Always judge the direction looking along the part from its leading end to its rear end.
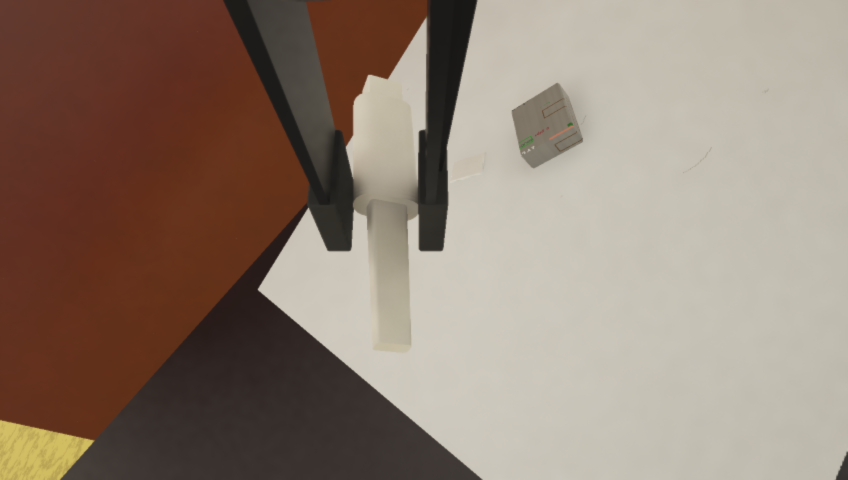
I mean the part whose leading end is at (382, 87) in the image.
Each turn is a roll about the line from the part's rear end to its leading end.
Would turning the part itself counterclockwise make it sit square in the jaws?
no
